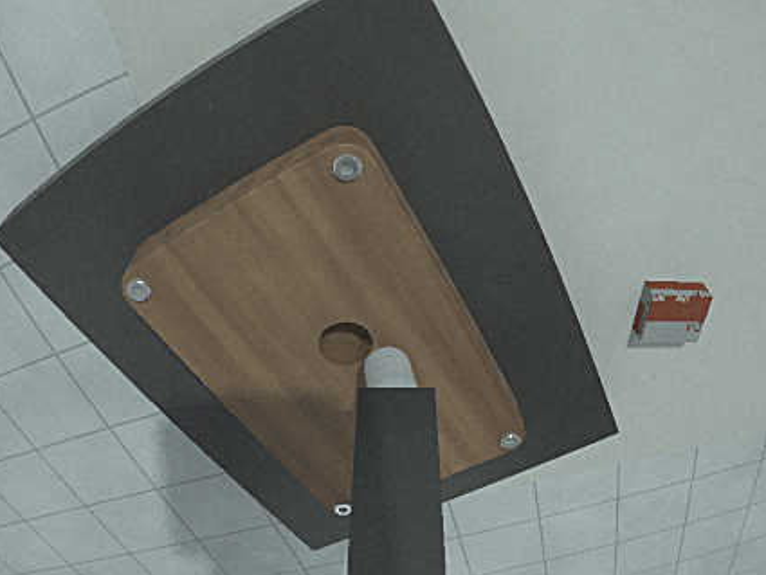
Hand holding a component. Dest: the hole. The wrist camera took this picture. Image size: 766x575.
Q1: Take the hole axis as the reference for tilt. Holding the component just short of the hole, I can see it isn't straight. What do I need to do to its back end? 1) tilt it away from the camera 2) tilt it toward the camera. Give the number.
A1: 1
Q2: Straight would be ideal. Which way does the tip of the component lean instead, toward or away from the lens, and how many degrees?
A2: Away from the lens, 10°
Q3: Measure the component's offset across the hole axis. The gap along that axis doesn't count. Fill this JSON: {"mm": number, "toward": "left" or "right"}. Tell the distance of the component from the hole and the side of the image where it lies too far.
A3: {"mm": 9.8, "toward": "right"}
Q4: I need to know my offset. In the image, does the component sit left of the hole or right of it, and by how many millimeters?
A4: Right of it, 9.8 mm
